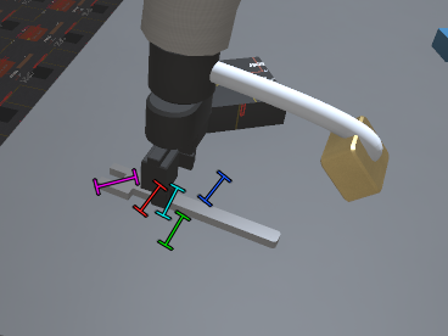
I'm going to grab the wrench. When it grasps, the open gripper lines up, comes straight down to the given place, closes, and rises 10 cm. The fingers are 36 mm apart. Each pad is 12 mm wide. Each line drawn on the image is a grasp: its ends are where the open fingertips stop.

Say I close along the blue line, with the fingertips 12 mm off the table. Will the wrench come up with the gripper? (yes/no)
no
